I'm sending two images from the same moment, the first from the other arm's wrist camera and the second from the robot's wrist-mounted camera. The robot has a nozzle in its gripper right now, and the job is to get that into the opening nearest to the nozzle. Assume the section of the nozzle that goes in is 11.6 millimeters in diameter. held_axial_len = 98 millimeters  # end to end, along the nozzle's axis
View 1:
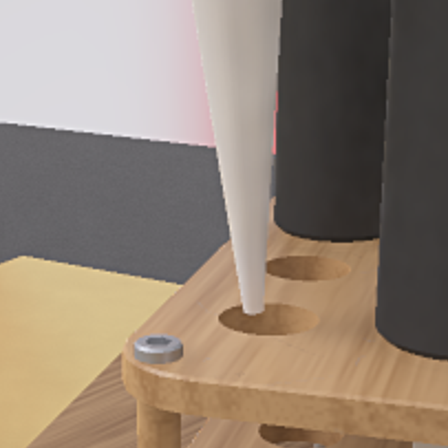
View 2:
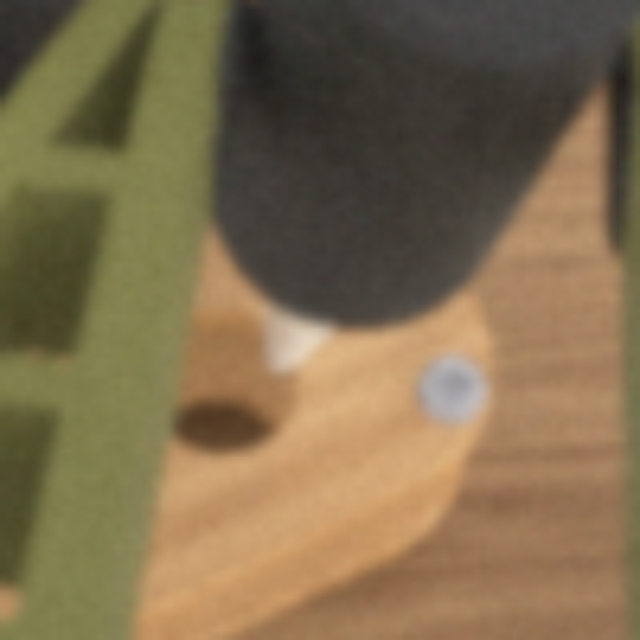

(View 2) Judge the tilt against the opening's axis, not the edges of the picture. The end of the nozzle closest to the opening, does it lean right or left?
It leans left.

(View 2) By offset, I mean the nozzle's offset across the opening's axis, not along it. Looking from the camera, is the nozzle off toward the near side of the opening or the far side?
Far side

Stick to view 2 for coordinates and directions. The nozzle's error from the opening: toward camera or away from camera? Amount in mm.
Away from camera, 1.9 mm.

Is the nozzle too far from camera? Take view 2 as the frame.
Yes

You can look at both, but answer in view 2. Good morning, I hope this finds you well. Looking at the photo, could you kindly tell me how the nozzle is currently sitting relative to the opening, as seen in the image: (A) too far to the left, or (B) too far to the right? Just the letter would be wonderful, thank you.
B

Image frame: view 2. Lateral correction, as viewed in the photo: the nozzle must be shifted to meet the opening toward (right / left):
Left

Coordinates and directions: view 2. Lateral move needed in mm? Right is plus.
-4.4 mm
